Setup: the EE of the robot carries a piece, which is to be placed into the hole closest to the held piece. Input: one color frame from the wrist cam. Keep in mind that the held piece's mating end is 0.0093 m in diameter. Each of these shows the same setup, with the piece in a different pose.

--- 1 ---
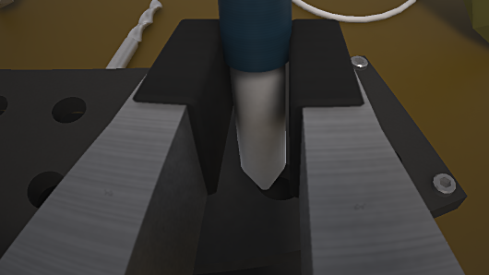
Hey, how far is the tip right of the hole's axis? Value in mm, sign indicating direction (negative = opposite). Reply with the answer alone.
-3.1
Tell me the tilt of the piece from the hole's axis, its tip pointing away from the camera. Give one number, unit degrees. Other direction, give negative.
-3
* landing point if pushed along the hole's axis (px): [263, 193]

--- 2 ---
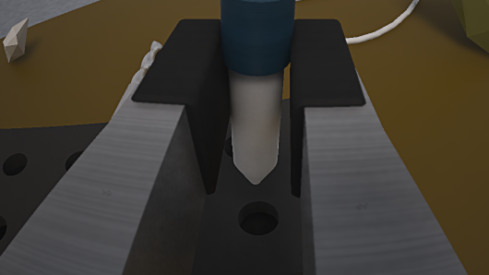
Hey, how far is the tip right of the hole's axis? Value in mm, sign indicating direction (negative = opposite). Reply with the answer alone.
0.3
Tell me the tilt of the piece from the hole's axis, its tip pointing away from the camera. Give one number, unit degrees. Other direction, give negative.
1
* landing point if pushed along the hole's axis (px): [260, 222]

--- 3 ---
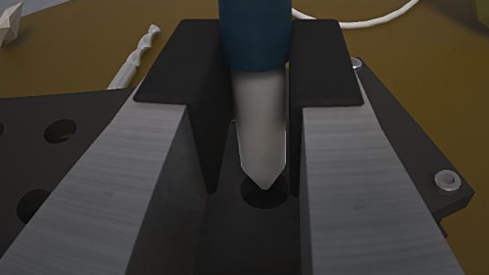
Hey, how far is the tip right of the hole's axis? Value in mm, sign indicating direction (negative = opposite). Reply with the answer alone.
0.0
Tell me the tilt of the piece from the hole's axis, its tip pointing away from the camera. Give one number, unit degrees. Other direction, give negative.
0
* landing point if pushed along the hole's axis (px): [265, 188]

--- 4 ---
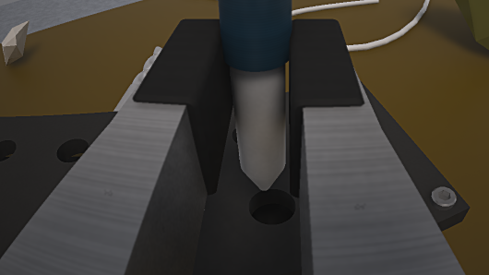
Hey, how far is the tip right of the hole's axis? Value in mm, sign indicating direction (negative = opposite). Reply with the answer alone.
-1.5
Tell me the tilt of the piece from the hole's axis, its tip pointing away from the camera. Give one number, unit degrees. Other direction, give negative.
3
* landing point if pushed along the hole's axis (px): [265, 208]

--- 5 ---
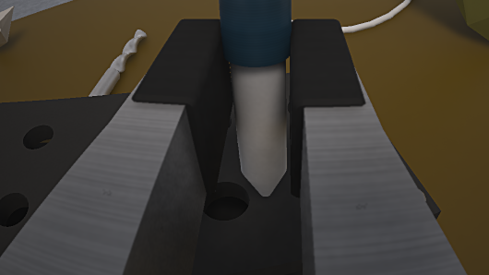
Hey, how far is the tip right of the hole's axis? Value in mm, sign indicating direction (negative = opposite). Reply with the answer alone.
9.3
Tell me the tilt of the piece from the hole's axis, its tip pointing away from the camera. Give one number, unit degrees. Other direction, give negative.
-4
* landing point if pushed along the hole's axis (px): [266, 202]

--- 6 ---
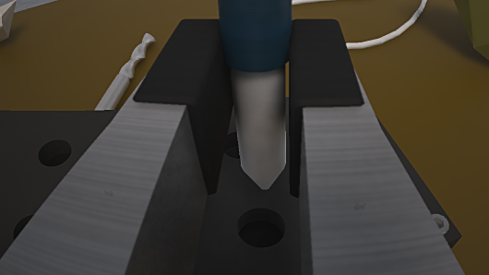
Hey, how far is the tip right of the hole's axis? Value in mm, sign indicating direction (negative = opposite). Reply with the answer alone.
0.5
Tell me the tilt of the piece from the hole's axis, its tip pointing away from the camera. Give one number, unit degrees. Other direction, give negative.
0
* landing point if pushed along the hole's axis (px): [263, 208]
